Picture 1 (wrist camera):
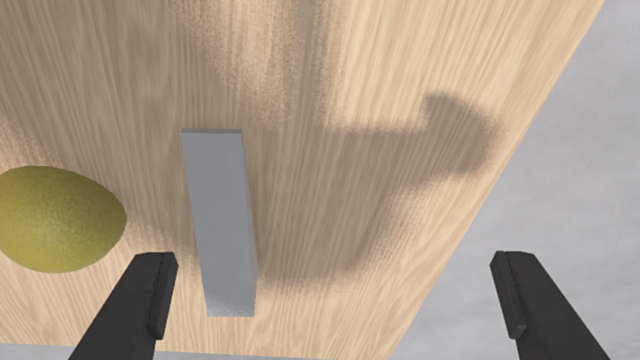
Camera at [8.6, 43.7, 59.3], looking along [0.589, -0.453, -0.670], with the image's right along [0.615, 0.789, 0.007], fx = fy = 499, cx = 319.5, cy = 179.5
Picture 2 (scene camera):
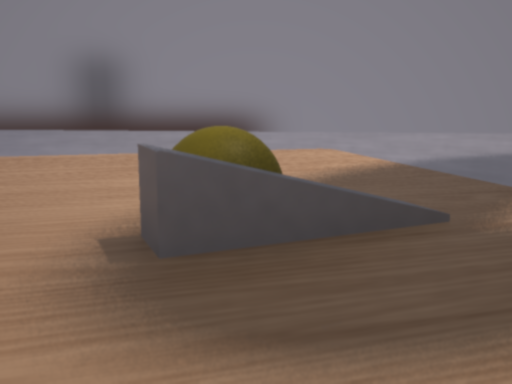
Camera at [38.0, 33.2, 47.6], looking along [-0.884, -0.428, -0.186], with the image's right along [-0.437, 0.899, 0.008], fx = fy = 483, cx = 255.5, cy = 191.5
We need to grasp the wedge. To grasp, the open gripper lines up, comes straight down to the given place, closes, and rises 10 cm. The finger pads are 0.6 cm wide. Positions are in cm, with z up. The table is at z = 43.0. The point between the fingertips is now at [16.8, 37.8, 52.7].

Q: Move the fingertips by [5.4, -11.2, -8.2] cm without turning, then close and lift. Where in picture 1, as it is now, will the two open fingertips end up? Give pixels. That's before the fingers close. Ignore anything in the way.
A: [144, 242] and [290, 242]

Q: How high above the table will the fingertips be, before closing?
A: 1.5 cm

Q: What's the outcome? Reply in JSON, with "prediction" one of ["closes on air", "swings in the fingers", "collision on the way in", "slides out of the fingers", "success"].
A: {"prediction": "success"}

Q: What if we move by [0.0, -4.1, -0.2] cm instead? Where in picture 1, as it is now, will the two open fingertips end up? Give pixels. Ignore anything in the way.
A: [81, 302] and [351, 301]

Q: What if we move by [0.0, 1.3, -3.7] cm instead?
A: [231, 128] and [503, 128]

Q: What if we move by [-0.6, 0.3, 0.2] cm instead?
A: [163, 249] and [494, 249]

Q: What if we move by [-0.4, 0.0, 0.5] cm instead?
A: [157, 269] and [489, 269]

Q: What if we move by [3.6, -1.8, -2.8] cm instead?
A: [241, 251] and [466, 251]

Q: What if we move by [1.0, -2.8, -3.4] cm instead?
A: [162, 212] and [396, 212]

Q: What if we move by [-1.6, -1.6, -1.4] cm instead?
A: [95, 205] and [392, 205]

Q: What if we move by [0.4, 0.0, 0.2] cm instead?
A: [187, 272] and [500, 272]
